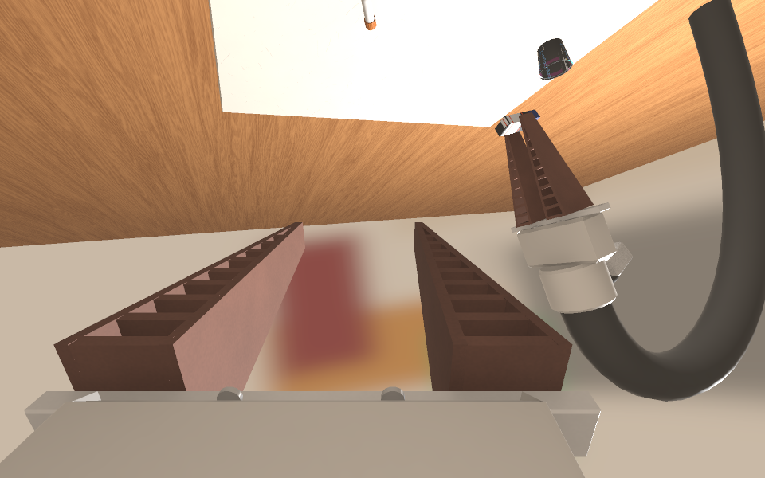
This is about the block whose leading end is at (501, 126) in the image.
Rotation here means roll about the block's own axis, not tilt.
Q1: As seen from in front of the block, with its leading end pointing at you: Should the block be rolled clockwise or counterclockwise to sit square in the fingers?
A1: clockwise
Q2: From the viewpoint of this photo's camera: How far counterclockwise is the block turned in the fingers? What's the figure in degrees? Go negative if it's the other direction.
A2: 15.5
